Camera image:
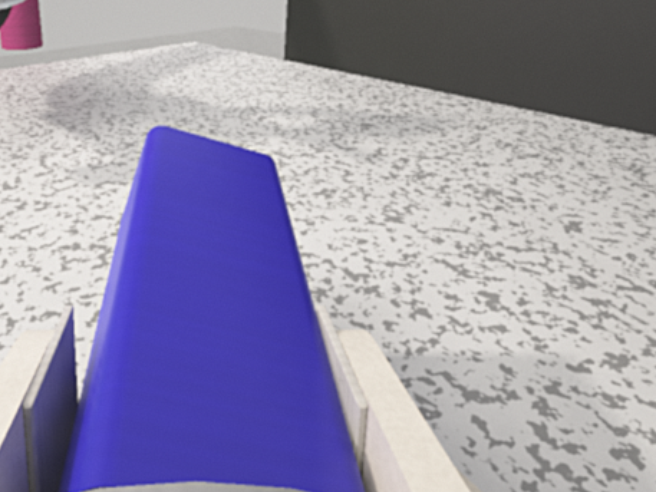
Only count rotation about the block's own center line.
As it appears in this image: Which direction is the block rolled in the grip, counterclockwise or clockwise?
Clockwise

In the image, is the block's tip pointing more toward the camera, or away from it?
Away

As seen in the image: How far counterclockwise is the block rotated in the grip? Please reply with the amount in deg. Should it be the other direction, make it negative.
-17

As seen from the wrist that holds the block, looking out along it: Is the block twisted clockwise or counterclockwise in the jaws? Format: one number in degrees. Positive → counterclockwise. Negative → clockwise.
-17
